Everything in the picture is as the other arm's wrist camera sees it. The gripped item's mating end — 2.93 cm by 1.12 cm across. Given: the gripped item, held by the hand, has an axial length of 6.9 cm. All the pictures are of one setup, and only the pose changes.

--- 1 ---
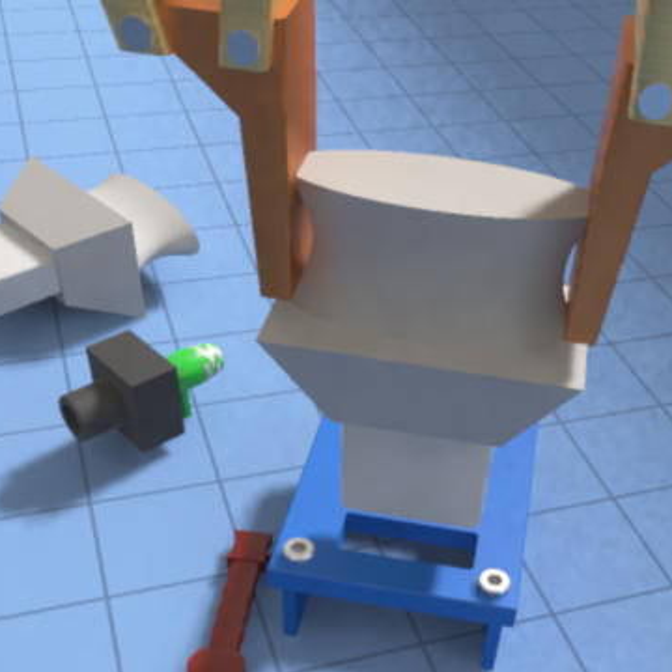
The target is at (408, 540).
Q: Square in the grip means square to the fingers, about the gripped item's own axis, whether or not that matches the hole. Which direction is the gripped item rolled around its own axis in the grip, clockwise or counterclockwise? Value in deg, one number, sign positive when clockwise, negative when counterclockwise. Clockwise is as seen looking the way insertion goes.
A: 0

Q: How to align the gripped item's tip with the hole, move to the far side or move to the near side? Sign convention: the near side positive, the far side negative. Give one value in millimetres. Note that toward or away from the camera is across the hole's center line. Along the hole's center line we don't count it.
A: 2

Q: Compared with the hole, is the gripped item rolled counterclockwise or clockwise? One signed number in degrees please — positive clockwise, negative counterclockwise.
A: 0

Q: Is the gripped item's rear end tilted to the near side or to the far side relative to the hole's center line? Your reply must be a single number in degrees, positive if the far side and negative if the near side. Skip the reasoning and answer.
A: 0
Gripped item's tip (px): (413, 501)
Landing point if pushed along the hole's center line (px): (410, 533)

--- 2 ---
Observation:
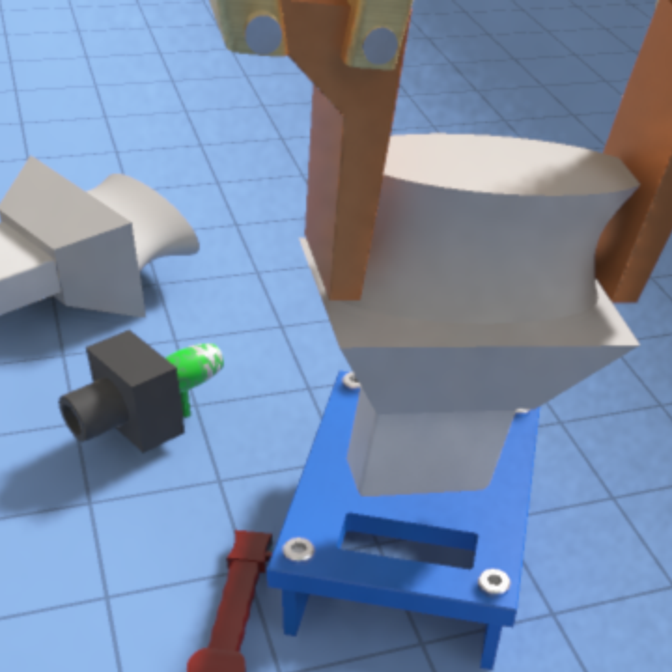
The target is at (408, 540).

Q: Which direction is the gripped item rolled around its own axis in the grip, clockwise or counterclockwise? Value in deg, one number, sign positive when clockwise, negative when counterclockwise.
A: 0

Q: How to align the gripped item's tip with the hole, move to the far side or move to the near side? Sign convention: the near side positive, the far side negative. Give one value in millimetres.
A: 8

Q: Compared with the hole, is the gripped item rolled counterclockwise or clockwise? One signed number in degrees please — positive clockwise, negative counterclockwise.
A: -25

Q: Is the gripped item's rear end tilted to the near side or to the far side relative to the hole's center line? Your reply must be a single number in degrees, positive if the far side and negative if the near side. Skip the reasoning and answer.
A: -1
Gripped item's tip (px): (417, 475)
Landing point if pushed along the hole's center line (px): (413, 516)

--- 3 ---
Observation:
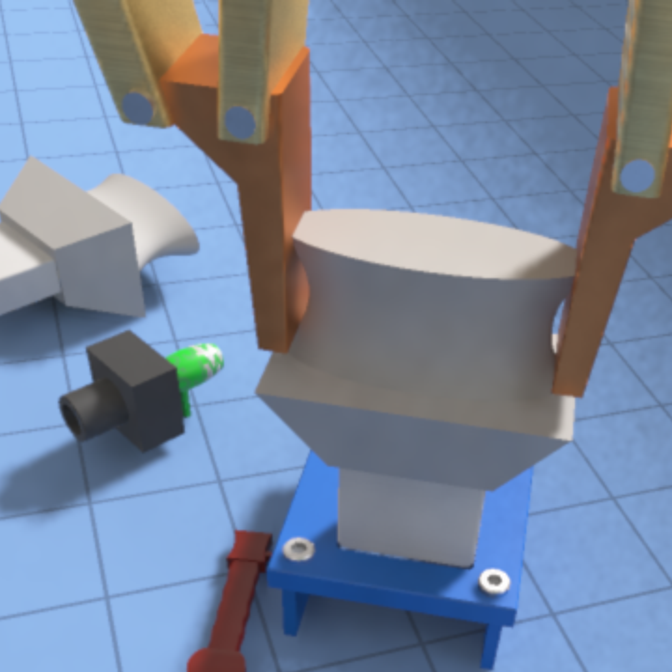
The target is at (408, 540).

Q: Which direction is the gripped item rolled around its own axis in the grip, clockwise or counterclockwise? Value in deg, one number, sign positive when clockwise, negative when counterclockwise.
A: 0

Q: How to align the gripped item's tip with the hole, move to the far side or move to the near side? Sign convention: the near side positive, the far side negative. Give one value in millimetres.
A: 0

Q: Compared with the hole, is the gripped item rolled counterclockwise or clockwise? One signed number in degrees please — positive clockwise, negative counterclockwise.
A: 0

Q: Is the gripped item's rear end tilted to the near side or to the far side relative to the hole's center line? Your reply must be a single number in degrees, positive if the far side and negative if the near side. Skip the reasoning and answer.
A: 0
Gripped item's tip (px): (408, 539)
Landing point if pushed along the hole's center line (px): (408, 540)

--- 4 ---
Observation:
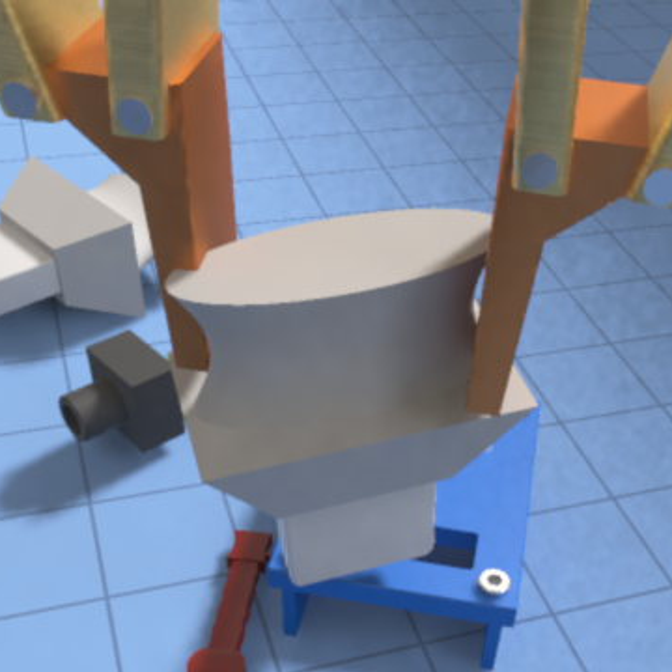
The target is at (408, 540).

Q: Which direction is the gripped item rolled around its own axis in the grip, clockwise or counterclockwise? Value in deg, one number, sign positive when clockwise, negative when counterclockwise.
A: -28

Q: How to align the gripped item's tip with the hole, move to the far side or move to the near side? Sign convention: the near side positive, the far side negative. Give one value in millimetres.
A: -11

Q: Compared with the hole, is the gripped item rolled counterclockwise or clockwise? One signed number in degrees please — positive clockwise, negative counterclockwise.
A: -28

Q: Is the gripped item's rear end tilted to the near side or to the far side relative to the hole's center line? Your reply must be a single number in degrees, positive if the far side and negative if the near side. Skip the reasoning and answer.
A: -5
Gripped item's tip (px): (357, 550)
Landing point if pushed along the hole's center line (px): (356, 573)

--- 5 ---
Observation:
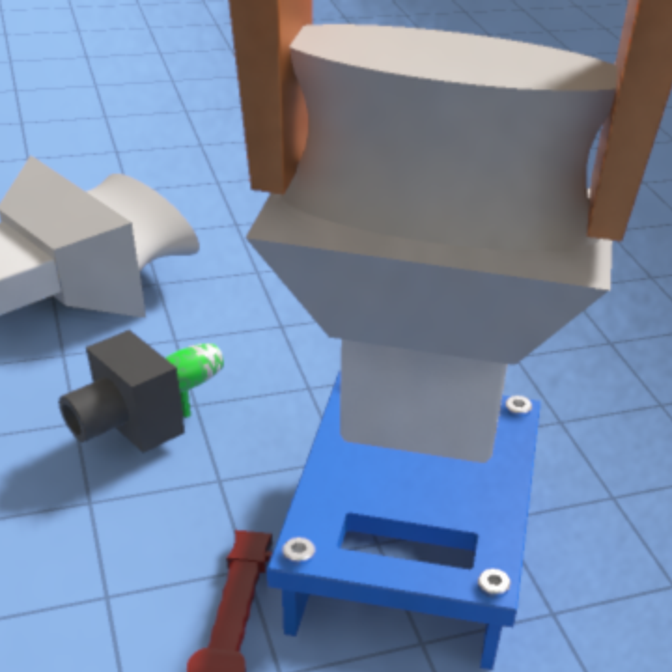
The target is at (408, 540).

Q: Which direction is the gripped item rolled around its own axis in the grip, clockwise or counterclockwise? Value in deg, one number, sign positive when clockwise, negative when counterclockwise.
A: 0

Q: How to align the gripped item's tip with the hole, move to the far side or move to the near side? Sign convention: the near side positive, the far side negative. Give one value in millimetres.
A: 0

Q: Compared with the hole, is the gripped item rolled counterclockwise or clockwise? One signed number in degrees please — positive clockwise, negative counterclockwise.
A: 0

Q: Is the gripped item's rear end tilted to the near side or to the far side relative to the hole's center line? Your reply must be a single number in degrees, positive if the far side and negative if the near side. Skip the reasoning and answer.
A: 0
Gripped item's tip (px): (418, 435)
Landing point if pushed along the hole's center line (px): (408, 540)

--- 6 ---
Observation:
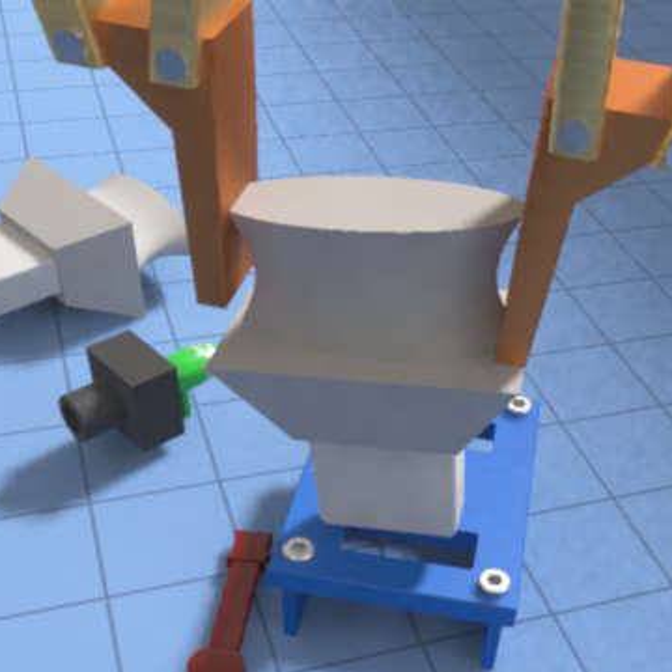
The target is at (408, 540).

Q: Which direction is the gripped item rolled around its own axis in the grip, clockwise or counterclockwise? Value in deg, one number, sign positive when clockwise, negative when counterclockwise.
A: 0

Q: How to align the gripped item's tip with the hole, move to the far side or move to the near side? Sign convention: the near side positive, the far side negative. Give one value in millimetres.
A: 3

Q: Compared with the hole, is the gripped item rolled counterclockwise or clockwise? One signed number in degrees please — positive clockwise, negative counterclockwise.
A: 3

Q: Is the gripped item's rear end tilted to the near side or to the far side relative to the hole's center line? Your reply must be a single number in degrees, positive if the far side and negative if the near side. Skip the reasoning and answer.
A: 0
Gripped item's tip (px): (392, 512)
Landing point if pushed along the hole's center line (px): (391, 530)

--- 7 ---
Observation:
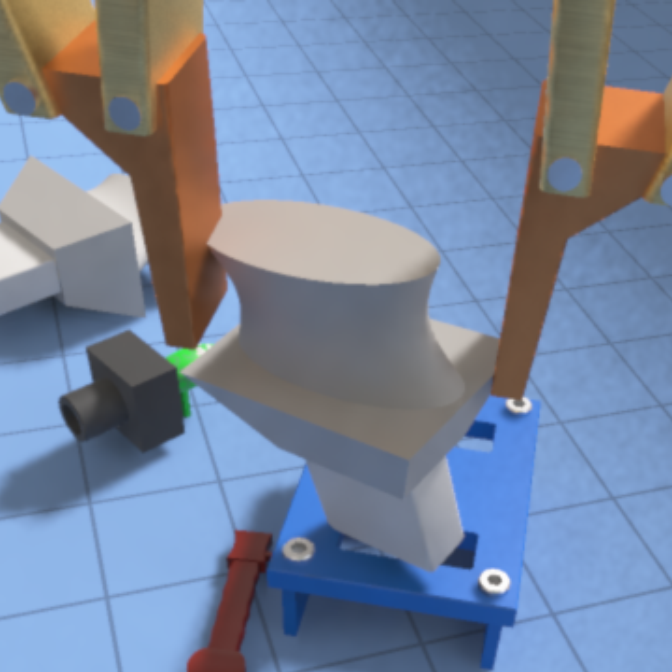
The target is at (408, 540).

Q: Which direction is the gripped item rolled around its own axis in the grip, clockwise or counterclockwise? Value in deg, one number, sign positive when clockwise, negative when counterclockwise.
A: 29

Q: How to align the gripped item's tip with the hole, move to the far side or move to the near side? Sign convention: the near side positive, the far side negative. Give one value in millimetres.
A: -2

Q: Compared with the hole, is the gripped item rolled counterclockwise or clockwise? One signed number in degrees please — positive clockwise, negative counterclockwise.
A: 29

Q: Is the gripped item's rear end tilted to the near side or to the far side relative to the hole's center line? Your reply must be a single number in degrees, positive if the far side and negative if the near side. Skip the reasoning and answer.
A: -2
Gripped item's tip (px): (395, 533)
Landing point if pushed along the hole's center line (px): (394, 546)
